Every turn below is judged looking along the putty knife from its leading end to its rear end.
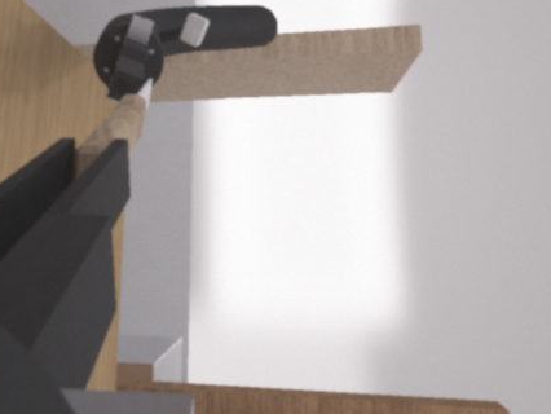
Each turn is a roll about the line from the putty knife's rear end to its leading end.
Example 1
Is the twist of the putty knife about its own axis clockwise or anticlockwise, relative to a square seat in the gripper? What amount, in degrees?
9.8° anticlockwise
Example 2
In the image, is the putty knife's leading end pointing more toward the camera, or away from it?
away
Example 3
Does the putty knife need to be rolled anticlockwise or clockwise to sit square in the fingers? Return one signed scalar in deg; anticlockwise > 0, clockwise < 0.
-9.8
